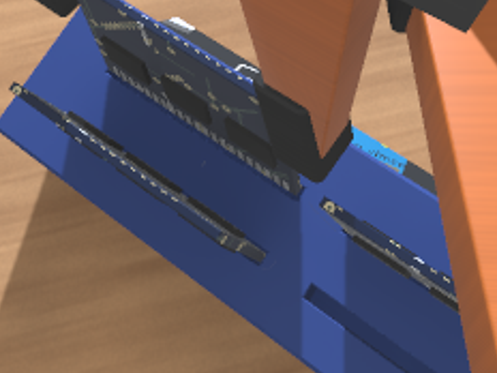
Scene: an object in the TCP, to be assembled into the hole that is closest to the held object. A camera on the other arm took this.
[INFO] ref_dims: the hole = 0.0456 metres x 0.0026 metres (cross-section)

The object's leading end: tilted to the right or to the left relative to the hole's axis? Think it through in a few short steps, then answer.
Leading end at (200, 126)
30 mm back along its center line: (175, 49)
If it were straight, that would be at (148, 83)
The difference has a component of 23.5 px to the right
At about 5.93 px/mm, that's 23.5 / 5.93 = 4.0 mm
Its back end leans asin(4.0 / 30) = 8° that way, so its leading end points to the left
=> left
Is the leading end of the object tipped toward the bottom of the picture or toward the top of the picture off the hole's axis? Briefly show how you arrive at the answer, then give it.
Leading end at (200, 126)
30 mm back along its center line: (175, 49)
If it were straight, that would be at (148, 83)
The difference has a component of 34.6 px toward the top of the picture
At about 6.1 px/mm, that's 34.6 / 6.1 = 5.7 mm
Its back end leans asin(5.7 / 30) = 11° that way, so its leading end points toward the bottom of the picture
=> down
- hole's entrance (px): (200, 127)
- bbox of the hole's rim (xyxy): [106, 60, 305, 201]
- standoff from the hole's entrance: 0.4 mm
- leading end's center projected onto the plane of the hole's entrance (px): (200, 127)
